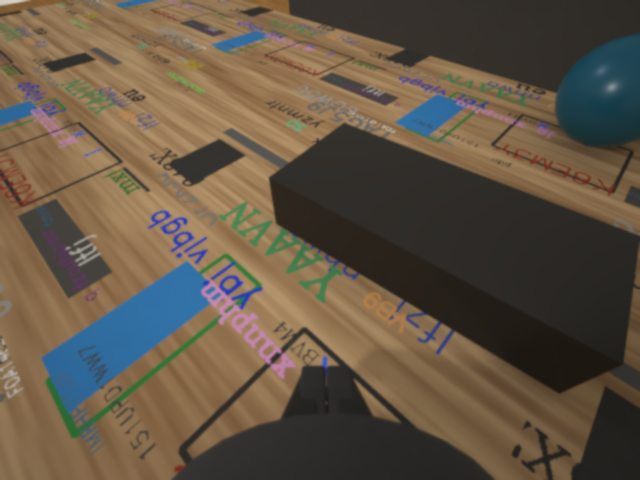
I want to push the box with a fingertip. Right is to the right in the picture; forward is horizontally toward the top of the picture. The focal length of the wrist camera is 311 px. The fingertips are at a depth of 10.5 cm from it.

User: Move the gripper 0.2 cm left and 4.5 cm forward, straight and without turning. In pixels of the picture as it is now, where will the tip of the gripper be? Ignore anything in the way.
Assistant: (319, 267)

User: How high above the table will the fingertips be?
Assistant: 1.4 cm

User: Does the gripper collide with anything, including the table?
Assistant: No
